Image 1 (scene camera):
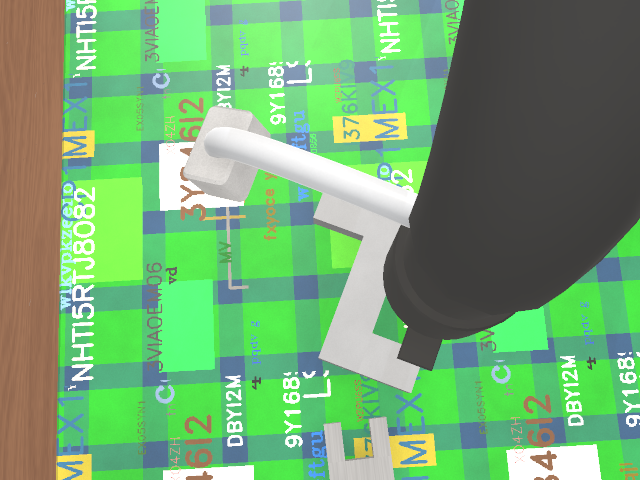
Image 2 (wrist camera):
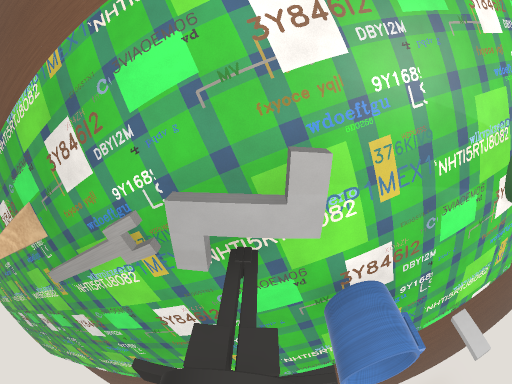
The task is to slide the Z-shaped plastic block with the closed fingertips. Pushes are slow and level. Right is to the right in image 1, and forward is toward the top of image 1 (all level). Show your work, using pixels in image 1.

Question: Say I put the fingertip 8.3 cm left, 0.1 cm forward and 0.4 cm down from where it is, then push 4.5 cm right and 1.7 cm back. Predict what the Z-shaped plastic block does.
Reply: Center of mass: (367, 285)
Path: (294, 302) to (360, 327)
Looking along the push, its line passes 2.8 cm right of the center of mass.
Pushing on the right turns it counterclockwise.
Answer: It slides, and turns counterclockwise by about 20° (seen from above).
